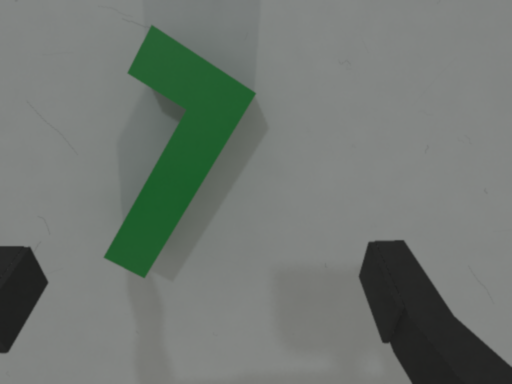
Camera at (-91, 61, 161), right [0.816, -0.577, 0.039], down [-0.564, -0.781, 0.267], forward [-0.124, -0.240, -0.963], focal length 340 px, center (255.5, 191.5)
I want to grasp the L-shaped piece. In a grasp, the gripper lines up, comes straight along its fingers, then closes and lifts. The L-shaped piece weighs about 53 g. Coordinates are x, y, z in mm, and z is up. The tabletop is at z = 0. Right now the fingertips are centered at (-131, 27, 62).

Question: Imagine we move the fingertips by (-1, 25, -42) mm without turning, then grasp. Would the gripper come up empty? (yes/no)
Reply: no

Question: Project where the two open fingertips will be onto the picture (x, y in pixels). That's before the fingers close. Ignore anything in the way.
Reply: (52, 174) and (296, 172)

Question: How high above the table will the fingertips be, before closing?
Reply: 20 mm
